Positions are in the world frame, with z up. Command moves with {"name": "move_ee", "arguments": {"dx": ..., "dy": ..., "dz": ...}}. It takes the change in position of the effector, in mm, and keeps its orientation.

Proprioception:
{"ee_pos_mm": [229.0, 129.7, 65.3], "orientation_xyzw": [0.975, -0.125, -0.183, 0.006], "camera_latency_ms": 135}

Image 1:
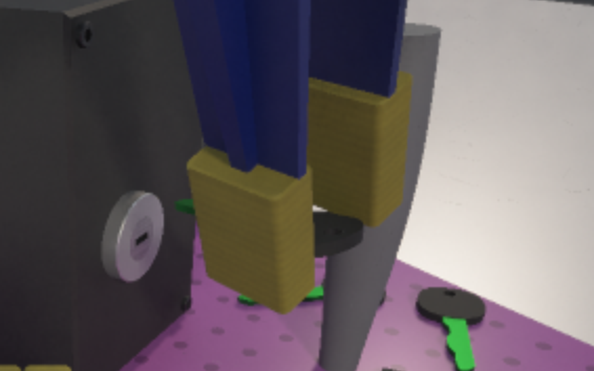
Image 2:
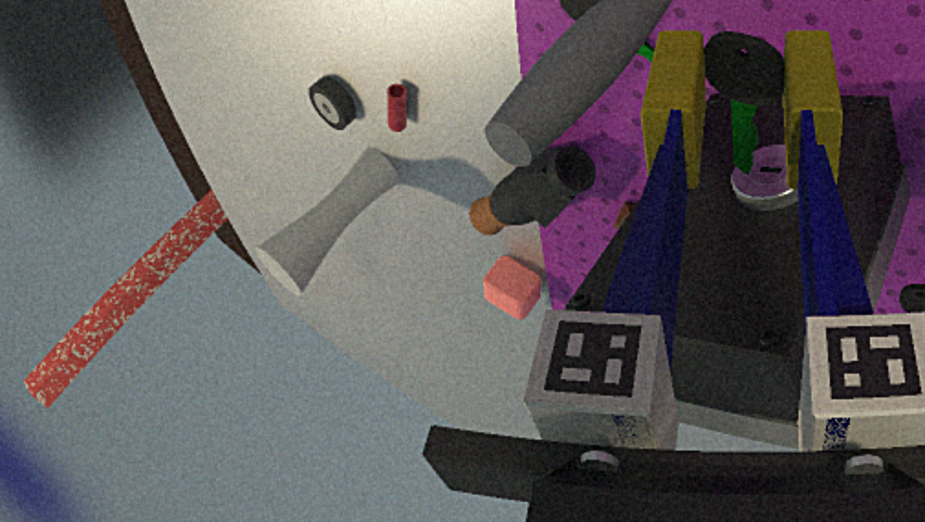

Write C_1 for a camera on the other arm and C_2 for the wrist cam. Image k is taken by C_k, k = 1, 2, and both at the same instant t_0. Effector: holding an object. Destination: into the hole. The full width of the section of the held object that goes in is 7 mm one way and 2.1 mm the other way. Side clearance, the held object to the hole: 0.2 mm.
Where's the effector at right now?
[229.0, 129.7, 65.3]
